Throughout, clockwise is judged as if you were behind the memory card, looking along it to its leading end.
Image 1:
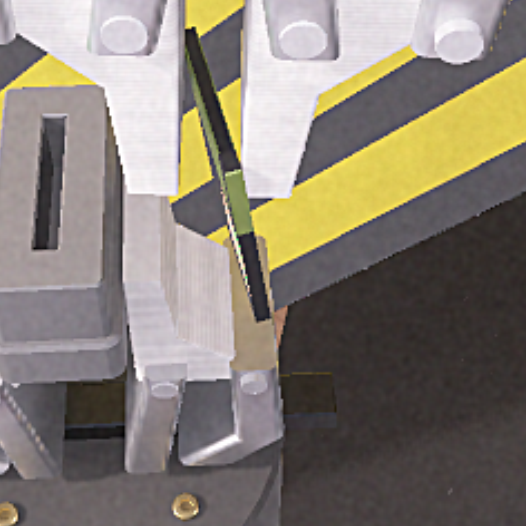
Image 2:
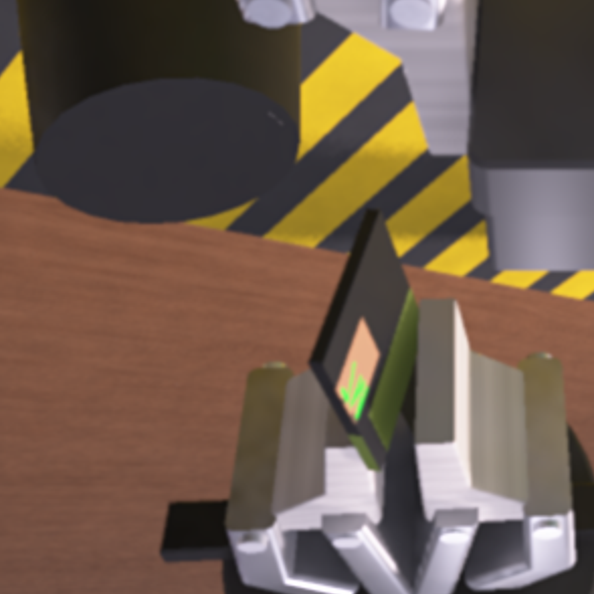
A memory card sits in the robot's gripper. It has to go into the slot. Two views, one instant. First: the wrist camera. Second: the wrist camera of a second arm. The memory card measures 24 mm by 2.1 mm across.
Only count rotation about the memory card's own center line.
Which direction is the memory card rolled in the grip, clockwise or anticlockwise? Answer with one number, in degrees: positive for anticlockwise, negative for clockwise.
15
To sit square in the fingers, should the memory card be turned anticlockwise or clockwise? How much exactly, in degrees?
15° clockwise
